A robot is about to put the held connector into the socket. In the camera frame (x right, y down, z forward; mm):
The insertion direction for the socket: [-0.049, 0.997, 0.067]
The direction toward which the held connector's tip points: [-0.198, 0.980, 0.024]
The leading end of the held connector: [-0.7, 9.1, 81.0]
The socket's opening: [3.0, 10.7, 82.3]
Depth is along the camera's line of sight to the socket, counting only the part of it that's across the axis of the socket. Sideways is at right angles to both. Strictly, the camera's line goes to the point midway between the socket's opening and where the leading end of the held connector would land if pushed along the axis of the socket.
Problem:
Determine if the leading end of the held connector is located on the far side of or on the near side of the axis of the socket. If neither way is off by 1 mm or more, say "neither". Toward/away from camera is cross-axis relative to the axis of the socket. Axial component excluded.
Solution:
Near side
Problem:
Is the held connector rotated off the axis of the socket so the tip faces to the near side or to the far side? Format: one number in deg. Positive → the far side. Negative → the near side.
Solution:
-3
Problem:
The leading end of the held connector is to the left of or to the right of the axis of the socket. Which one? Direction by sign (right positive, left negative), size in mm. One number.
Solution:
-3.7
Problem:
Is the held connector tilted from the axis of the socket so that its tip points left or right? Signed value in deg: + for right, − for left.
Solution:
-9
